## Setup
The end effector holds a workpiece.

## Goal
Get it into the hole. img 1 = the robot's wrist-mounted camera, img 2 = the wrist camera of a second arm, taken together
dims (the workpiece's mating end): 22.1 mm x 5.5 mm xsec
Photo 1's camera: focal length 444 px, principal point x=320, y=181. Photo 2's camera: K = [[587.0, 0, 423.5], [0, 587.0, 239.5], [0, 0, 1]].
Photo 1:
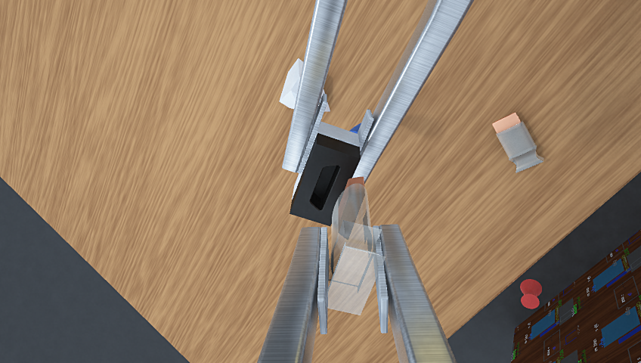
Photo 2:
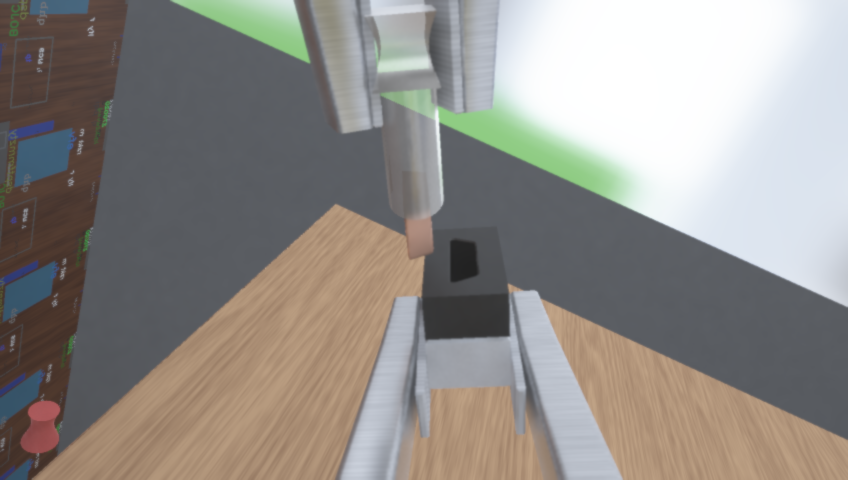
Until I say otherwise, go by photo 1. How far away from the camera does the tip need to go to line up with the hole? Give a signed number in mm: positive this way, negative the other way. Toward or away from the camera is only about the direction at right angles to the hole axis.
0

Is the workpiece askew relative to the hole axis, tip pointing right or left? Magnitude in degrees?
0°

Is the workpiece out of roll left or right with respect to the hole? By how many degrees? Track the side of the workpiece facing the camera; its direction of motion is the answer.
left, 4°
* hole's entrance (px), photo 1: x=323, y=187
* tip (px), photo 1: x=348, y=197
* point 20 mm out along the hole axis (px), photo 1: x=322, y=214
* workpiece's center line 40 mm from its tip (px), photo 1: x=351, y=262
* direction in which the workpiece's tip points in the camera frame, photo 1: [0.04, -0.50, 0.87]
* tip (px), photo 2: x=419, y=238
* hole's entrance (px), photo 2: x=463, y=258
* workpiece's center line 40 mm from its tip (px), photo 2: x=404, y=58
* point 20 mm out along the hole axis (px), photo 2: x=458, y=178
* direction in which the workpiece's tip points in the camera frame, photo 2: [0.08, 0.91, 0.42]
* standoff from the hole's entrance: 7 mm
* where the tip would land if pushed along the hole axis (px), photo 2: x=422, y=266
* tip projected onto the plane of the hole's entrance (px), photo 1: x=348, y=187
